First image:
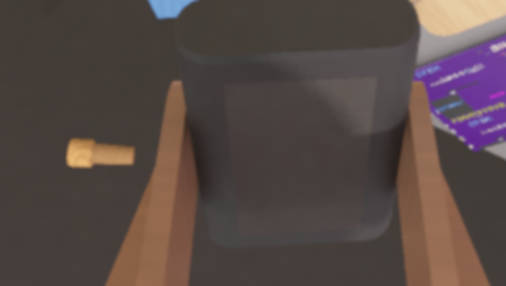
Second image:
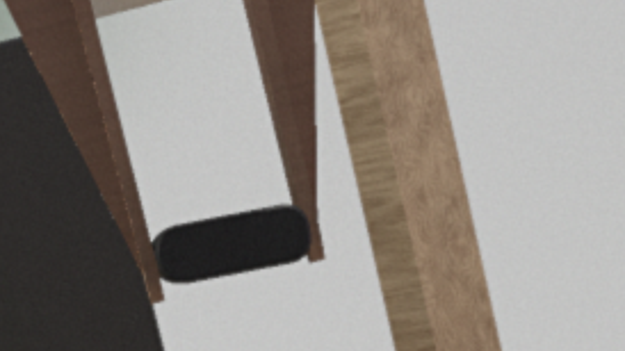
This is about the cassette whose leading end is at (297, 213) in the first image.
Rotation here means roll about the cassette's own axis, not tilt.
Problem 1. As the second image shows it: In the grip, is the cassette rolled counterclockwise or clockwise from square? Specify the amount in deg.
4° clockwise
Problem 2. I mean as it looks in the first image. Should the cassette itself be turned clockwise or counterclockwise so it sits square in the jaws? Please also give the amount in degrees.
4° clockwise
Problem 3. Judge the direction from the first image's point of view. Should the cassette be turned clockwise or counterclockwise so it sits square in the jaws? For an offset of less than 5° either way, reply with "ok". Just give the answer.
ok
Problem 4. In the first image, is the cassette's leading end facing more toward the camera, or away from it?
away
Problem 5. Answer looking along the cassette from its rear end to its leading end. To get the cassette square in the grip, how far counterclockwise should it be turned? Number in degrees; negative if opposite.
-4
